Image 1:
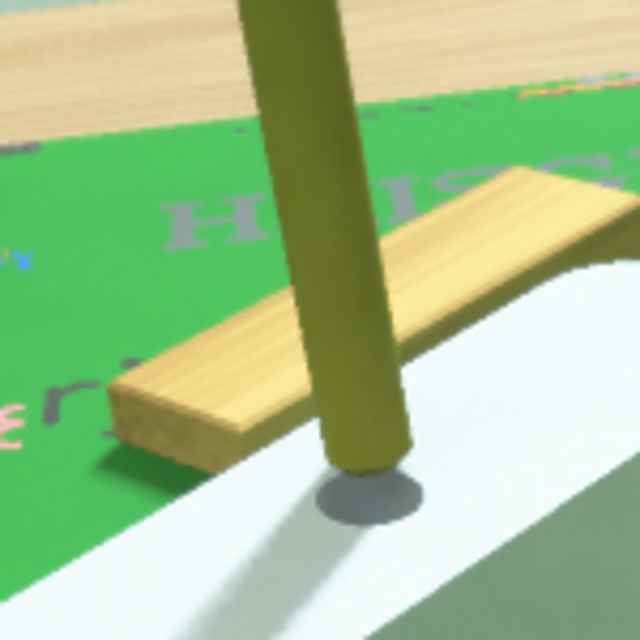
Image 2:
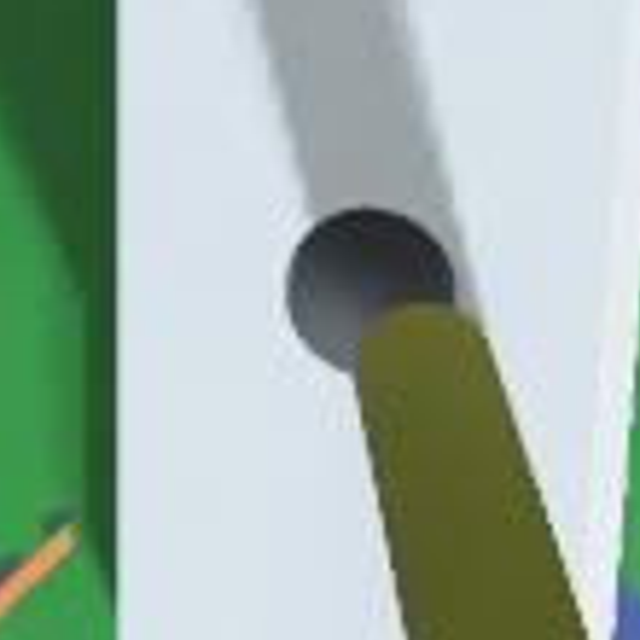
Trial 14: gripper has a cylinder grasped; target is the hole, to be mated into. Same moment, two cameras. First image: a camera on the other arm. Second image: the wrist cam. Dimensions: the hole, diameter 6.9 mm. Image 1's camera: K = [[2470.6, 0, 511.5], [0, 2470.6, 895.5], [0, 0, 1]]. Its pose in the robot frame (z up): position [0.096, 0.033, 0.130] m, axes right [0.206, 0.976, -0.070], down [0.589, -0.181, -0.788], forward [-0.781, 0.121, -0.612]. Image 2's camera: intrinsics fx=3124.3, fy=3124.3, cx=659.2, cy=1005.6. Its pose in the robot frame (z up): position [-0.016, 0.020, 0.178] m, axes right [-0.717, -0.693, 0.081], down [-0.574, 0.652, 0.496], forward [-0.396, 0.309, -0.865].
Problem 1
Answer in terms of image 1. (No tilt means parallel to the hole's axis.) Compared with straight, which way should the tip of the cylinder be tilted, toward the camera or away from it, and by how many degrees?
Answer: Away from the camera, 5°
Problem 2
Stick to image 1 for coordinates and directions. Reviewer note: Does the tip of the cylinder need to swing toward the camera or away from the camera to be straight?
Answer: The tip needs to swing 5° away from the camera.
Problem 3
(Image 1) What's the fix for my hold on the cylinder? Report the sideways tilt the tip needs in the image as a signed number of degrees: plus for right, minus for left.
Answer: -6°
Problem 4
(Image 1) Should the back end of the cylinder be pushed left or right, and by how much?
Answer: Right, 6°
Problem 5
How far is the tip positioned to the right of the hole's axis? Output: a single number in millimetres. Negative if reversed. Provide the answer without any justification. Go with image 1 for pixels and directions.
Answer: 0.2
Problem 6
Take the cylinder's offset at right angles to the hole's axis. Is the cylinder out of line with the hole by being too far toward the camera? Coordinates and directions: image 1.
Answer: No
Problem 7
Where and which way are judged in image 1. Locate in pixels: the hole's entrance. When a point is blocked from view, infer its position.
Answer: x=370, y=496
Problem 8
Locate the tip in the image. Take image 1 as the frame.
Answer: x=371, y=462
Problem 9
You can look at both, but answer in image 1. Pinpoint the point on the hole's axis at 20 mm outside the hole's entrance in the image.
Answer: x=351, y=193
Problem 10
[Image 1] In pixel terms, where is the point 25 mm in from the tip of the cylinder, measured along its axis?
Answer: x=299, y=68
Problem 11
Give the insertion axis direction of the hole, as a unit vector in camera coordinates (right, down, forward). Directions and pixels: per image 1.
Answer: [0.01, 0.76, 0.65]
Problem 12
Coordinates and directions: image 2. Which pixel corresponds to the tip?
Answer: x=422, y=366
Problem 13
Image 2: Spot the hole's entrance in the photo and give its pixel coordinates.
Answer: x=371, y=294
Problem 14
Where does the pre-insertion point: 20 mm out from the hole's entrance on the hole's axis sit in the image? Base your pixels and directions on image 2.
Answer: x=329, y=466
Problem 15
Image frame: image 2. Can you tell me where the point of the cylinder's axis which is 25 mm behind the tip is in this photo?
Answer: x=484, y=598
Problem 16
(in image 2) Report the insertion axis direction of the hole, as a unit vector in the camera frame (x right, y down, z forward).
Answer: [-0.01, -0.49, 0.87]
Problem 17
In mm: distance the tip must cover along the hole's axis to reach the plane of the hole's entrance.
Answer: 0.4 mm
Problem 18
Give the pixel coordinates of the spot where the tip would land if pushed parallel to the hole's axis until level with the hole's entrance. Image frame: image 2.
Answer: x=423, y=363
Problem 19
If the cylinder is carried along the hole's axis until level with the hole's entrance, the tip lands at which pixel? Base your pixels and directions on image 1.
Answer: x=371, y=468
